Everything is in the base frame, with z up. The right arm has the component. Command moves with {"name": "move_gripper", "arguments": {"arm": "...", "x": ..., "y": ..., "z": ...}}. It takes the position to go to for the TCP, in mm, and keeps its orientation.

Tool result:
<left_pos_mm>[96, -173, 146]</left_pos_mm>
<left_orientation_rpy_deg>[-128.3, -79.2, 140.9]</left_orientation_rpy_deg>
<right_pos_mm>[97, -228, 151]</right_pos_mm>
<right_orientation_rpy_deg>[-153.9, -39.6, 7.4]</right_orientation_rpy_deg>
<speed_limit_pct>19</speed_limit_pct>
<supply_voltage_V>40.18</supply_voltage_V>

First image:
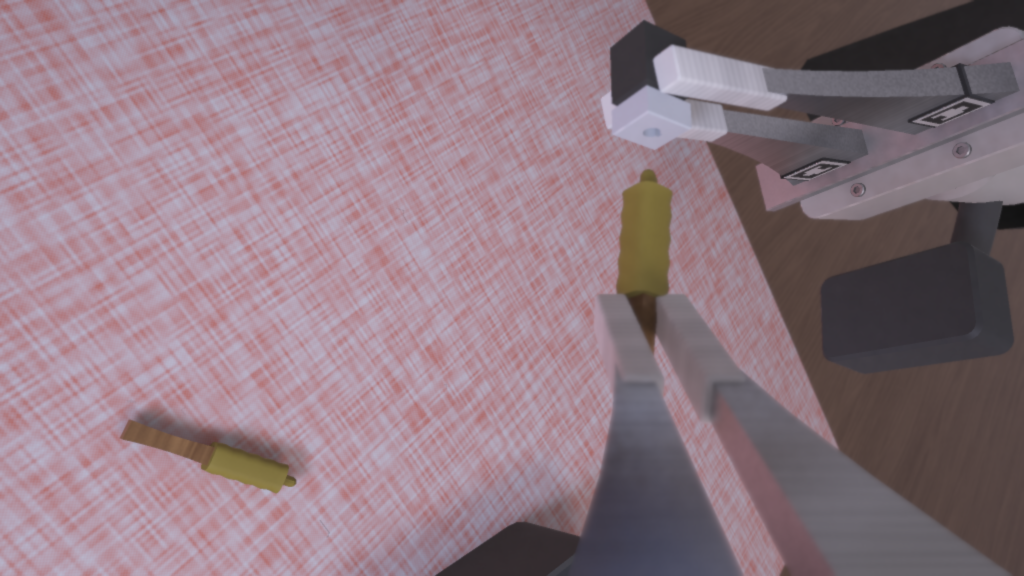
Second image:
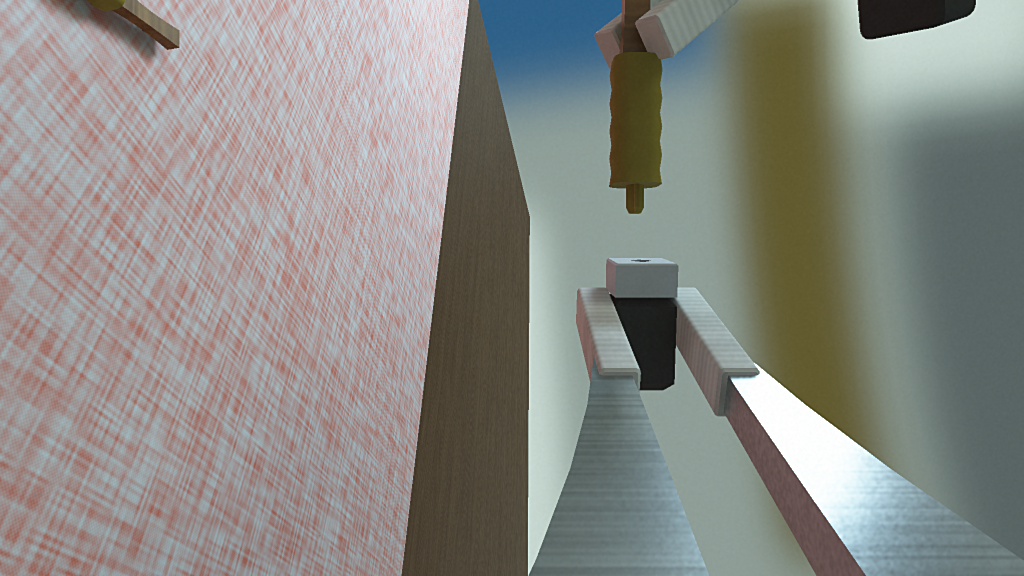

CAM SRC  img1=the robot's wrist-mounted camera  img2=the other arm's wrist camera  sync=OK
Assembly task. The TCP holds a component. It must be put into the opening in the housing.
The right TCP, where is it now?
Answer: [97, -228, 151]
